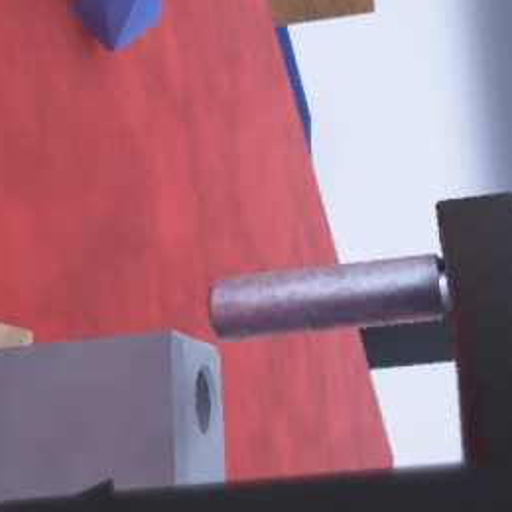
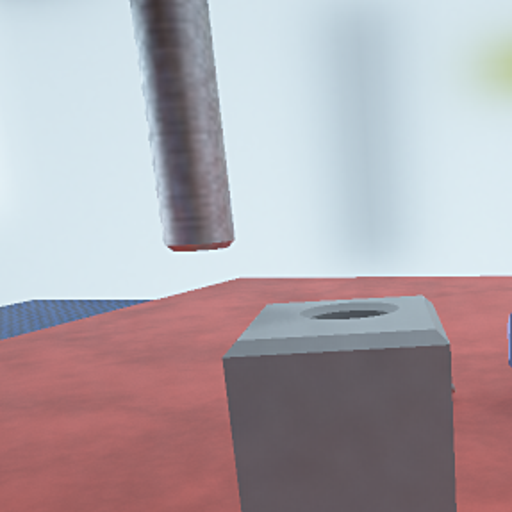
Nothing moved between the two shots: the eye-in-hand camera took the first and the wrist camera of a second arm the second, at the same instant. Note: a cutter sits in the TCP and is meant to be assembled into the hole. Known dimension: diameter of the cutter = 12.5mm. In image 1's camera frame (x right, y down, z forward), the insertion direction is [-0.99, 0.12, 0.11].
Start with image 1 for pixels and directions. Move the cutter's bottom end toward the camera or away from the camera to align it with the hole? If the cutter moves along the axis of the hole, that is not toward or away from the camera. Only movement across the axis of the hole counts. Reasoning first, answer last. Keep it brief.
Image 1: leading end at (214, 310), hole at (206, 401)
Image 2: leading end at (200, 248), hole at (349, 310)
Let g be the gap along the axis, d the offset away from image 1's camera, and s the offset downward in image 1
s ≈ -18.4 mm
In image 1 it looks 2.5 mm out along the axis: 0.96 g + 0.28 d + 0.01 s = 2.5
In image 2 it looks -26.0 mm across the axis (right is positive): 1.0 d + 0.07 s = -26.0
Solving: g = 10.0 mm, d = -24.7 mm
So: away
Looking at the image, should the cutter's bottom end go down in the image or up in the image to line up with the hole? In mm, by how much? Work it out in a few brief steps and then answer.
Leading end at (214, 310), hole at (206, 401)
Gap along the axis ≈ 10.2 mm
Pushed straight in, it lands at (164, 316)
Its miss has a component of 89.1 px up in the image
Scale that way ≈ 4.83 px/mm
Offset = 89.1 / 4.83 = 18.4 mm
So: down, 18.4 mm
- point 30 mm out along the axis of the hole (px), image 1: (339, 388)
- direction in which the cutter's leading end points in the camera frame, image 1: [-0.99, 0.12, 0.11]
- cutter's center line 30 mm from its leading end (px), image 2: (177, 68)
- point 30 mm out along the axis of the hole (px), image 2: (335, 118)
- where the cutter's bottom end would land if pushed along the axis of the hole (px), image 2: (207, 304)
